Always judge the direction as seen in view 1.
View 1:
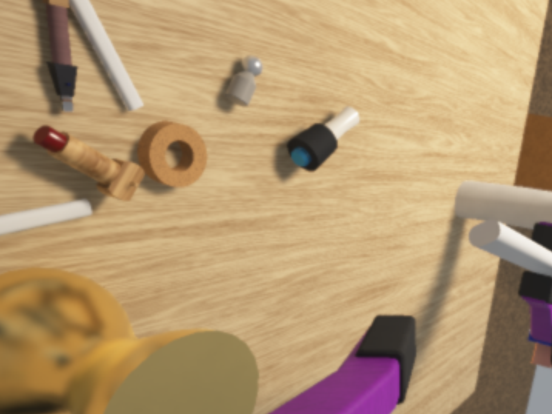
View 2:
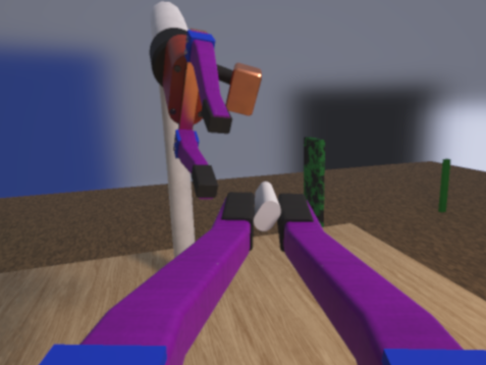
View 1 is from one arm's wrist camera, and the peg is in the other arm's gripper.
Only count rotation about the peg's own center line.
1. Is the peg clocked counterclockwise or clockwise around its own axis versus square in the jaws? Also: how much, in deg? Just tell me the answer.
31.5° counterclockwise
